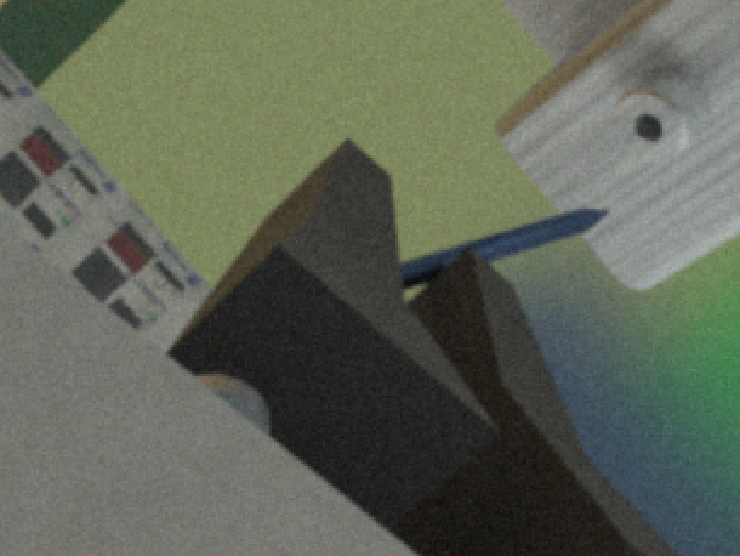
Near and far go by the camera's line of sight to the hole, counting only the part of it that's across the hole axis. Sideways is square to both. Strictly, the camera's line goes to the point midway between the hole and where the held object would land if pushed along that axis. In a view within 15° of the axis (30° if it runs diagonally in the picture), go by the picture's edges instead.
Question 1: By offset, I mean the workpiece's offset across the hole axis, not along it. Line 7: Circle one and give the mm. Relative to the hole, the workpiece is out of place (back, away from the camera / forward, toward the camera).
Back, away from the camera, 2.2 mm
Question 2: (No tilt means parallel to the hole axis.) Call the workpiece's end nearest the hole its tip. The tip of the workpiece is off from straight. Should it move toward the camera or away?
toward
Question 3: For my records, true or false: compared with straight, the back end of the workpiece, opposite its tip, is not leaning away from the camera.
True
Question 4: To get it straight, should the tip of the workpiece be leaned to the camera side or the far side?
Lean it 3° to the camera side.
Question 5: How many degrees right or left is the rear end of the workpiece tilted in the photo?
21° left.
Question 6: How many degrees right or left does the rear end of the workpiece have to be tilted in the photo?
21° right.
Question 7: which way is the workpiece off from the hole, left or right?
right
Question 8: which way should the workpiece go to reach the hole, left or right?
left
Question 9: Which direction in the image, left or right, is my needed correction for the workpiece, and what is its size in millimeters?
Left, 2.6 mm
